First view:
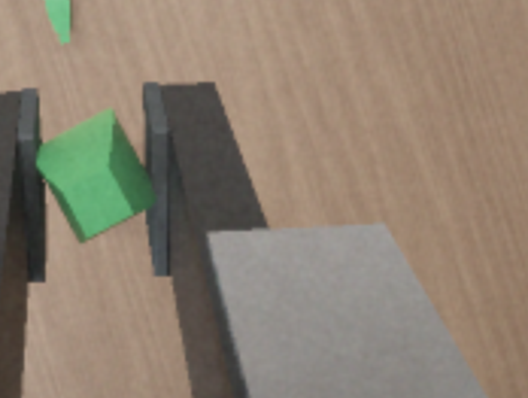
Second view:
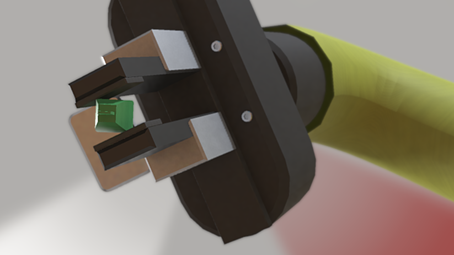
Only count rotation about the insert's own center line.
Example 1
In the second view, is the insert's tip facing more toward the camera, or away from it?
Toward
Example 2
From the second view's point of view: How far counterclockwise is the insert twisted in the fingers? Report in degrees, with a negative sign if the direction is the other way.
-25.6
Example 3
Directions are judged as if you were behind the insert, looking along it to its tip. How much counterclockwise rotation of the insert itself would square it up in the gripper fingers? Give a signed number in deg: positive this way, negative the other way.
-25.6
